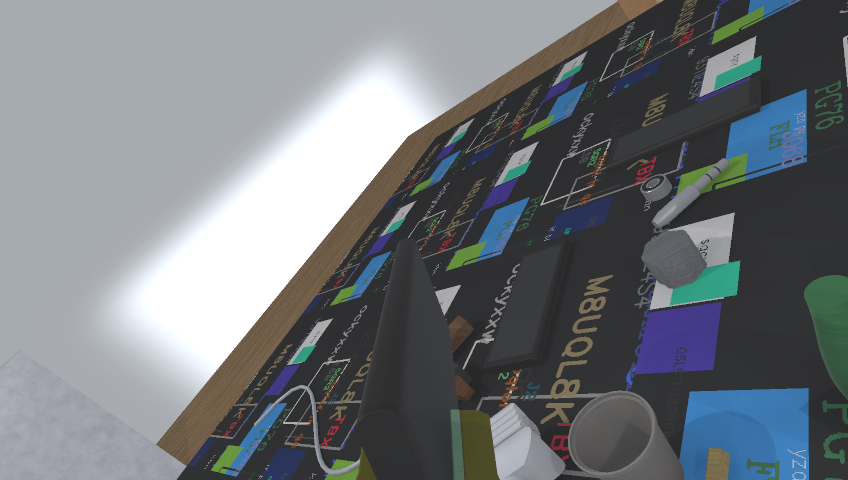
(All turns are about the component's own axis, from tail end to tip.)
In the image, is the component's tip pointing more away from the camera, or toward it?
Away
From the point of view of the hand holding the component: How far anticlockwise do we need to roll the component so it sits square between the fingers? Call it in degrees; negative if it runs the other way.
-20
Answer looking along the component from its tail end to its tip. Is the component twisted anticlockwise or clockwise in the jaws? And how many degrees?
Anticlockwise, 20°
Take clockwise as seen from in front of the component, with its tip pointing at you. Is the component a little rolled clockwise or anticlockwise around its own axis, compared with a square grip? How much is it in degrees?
Clockwise, 20°
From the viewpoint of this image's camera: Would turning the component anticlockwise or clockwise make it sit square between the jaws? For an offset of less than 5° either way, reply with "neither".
Clockwise
